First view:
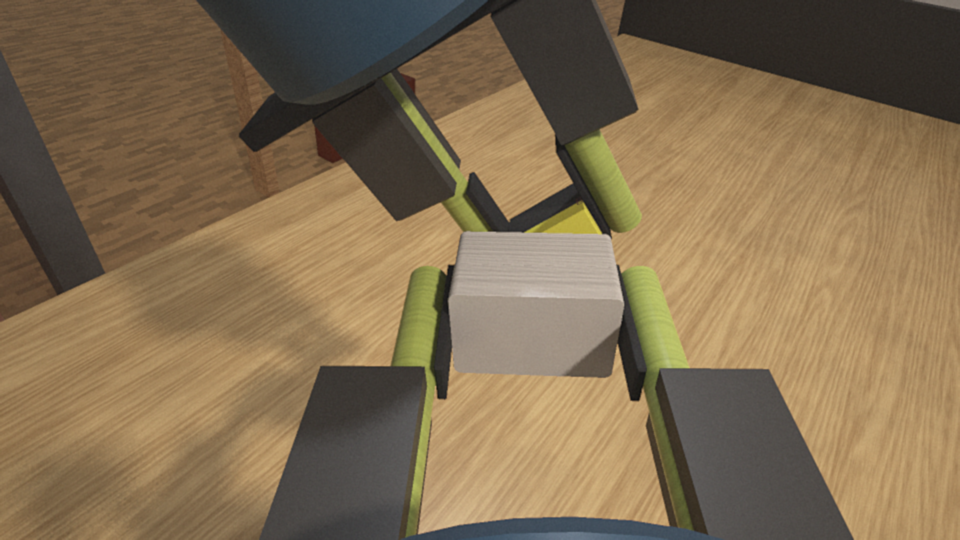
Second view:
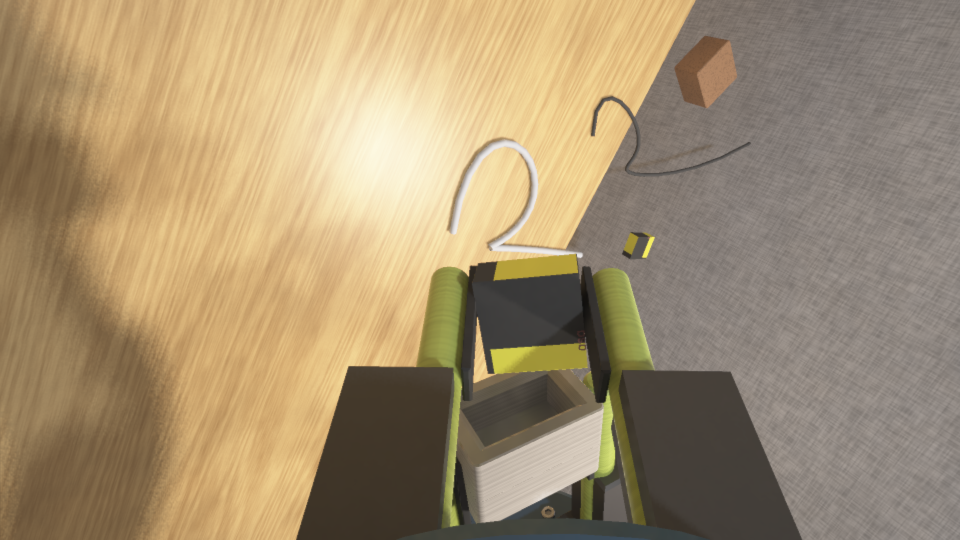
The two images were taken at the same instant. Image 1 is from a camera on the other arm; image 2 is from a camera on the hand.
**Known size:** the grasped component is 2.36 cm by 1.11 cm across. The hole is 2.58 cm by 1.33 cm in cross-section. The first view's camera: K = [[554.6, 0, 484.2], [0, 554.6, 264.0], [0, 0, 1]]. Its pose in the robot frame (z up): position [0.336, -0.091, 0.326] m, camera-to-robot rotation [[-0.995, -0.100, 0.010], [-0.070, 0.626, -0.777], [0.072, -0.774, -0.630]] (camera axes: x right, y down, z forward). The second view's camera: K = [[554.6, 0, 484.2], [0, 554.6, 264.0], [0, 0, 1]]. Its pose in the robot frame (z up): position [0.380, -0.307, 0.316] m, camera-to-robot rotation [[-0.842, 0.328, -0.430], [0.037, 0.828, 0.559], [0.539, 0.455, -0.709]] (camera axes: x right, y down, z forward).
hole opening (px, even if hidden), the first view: [533, 271]
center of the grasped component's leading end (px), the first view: [555, 247]
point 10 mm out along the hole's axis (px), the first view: [533, 248]
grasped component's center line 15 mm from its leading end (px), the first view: [552, 226]
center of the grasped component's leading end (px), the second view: [537, 358]
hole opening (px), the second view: [518, 402]
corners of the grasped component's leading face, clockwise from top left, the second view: [492, 349], [585, 342], [587, 368], [487, 374]
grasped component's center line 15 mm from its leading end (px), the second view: [530, 304]
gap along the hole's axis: 11.6 mm
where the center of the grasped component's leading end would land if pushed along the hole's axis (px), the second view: [537, 392]
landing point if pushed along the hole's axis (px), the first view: [557, 273]

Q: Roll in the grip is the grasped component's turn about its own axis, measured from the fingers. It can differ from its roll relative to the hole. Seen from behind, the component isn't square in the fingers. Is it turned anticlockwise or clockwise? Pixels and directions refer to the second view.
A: clockwise

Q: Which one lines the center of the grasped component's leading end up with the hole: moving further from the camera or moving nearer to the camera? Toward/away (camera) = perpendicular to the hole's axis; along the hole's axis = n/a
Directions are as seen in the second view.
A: nearer

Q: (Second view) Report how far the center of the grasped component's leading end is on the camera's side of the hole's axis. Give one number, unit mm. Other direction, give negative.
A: -3.5

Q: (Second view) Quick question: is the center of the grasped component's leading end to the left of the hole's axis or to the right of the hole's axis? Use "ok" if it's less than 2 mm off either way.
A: right

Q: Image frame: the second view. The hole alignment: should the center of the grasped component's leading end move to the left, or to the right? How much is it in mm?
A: 4.9 mm left

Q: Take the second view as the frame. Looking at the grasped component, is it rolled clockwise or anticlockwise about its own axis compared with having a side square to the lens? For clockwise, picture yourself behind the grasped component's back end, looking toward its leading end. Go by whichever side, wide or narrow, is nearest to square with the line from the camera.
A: clockwise

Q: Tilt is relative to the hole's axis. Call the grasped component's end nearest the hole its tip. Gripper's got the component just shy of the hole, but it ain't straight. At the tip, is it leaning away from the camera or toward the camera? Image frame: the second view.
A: Toward

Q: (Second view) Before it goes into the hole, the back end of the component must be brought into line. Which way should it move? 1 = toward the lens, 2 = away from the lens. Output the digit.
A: 1

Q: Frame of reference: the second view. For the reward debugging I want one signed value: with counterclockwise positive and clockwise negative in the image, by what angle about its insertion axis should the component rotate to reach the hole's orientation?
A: 32°

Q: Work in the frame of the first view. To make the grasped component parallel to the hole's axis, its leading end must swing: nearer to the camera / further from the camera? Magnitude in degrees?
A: 11° further
